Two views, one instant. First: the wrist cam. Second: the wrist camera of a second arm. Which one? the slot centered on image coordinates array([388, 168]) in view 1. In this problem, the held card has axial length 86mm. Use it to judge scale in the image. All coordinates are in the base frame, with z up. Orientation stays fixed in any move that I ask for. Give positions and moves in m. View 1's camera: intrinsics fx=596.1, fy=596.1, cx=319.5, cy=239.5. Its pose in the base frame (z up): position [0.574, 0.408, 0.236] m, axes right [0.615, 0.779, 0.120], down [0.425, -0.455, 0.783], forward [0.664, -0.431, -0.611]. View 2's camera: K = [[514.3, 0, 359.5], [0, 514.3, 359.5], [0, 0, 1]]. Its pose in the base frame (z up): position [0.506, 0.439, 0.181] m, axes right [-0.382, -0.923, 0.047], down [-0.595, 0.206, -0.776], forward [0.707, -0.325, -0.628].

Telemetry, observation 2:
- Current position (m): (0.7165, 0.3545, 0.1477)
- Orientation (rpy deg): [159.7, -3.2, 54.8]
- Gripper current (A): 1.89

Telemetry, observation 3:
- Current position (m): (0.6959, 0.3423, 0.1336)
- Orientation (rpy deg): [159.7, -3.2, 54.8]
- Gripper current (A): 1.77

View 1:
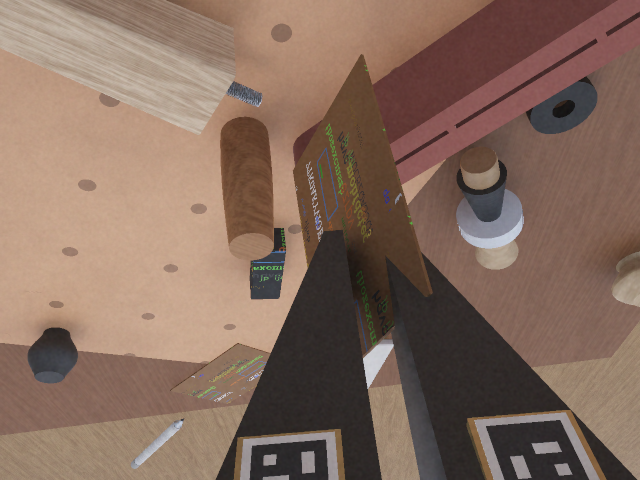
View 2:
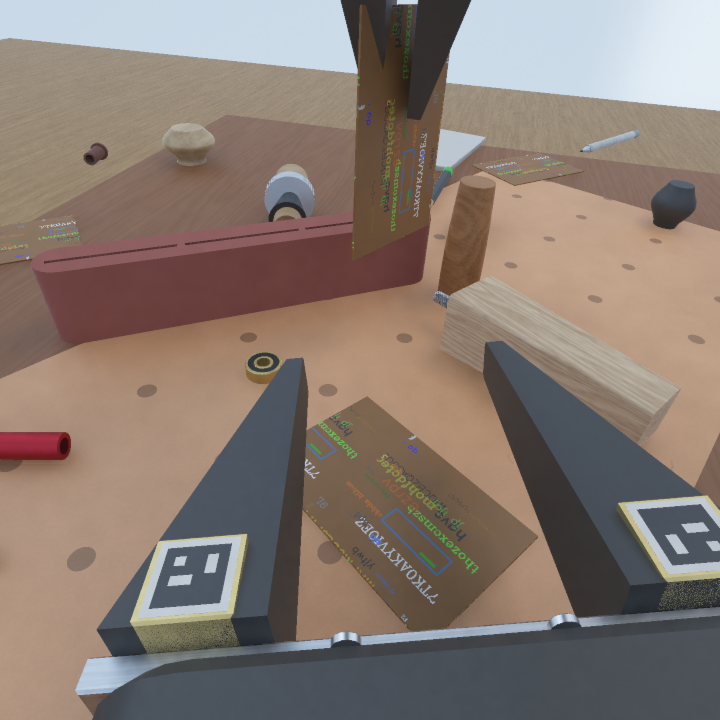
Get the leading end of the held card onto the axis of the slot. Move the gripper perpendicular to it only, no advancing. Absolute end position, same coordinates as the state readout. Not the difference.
(0.7438, 0.3398, 0.1336)

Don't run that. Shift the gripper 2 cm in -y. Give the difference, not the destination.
(0.0000, -0.0200, 0.0000)
